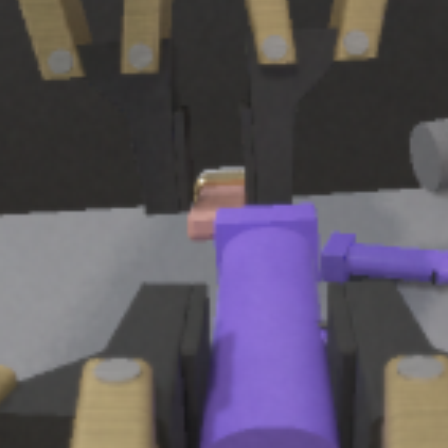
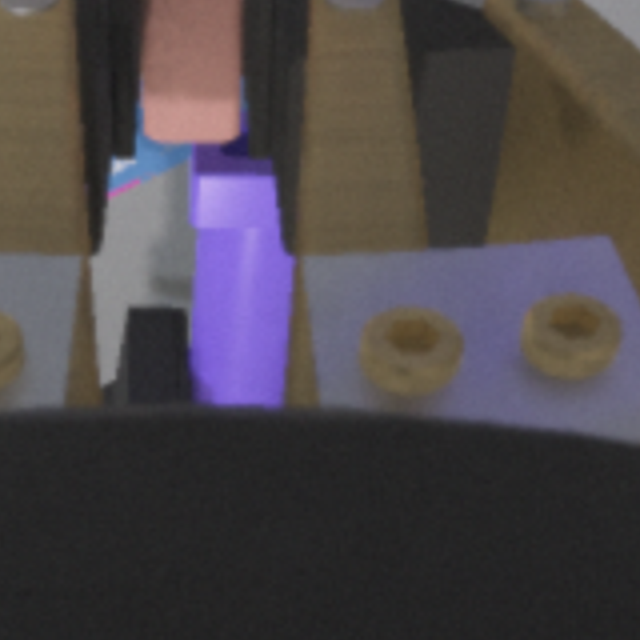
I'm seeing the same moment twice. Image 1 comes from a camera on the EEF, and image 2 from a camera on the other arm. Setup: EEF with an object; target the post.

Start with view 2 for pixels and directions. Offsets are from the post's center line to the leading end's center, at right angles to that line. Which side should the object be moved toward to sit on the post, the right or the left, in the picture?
left

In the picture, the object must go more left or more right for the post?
More left

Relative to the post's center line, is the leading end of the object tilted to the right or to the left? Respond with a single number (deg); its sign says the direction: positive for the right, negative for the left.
+2.4

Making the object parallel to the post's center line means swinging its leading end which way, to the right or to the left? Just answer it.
left

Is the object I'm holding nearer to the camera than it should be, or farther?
It's farther than it should be.

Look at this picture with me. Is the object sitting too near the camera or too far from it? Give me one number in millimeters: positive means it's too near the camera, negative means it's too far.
-2.4 mm

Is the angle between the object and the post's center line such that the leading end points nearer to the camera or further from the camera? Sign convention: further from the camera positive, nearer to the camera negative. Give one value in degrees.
-11.5

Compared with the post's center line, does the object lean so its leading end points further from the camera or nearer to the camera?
nearer

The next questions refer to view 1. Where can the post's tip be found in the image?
(217, 226)

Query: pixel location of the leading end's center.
(267, 237)

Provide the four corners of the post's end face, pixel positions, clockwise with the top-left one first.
(193, 220), (239, 218), (240, 232), (194, 235)

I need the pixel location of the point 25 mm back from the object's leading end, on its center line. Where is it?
(268, 294)

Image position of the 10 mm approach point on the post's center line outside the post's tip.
(215, 234)

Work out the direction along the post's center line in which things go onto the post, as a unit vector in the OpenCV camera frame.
[-0.05, -0.05, 1.00]

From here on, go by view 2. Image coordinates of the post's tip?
(191, 135)

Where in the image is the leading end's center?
(268, 141)

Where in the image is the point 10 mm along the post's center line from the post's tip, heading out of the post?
(191, 206)

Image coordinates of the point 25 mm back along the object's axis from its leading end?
(253, 278)

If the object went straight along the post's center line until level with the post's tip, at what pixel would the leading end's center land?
(268, 125)

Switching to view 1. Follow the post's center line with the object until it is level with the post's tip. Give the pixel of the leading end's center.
(267, 235)

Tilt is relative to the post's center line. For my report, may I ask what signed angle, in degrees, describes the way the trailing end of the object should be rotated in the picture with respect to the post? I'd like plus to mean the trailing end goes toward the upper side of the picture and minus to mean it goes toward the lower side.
+11.7°

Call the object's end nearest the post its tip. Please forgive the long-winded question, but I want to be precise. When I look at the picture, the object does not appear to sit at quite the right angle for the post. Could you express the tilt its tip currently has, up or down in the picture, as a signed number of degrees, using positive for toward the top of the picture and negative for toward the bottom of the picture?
+11.7°
